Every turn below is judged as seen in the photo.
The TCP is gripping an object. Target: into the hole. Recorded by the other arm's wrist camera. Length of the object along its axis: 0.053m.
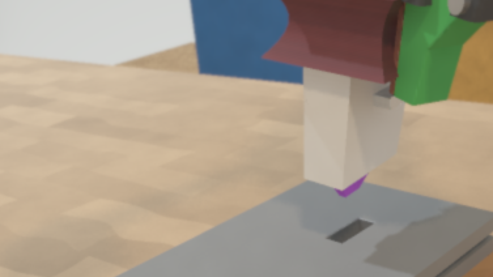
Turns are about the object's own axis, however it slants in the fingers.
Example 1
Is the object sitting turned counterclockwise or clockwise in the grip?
Counterclockwise
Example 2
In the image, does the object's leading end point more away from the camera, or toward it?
Away
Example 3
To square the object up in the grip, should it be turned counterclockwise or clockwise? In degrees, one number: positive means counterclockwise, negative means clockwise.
-28
